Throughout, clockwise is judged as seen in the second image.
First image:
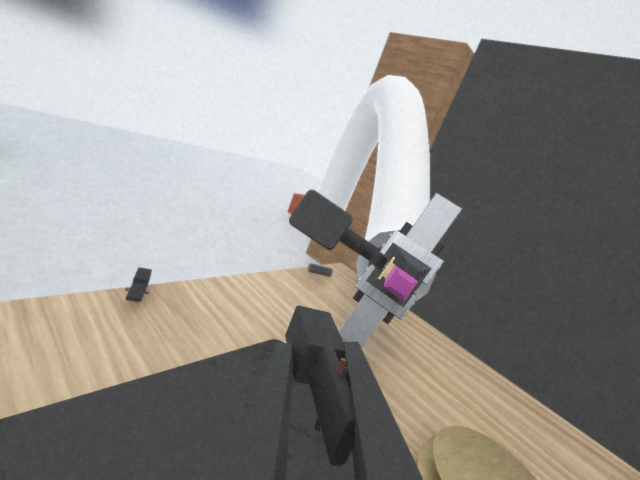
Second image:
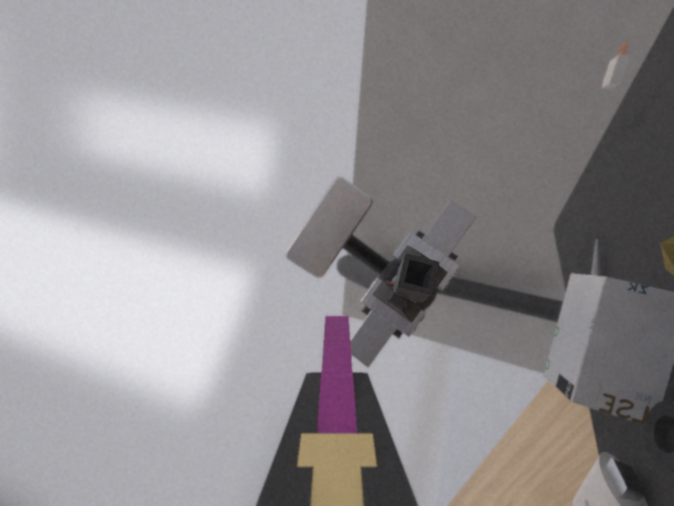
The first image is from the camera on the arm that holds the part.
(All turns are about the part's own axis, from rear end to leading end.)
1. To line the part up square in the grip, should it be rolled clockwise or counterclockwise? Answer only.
clockwise
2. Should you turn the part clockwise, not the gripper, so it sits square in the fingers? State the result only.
yes
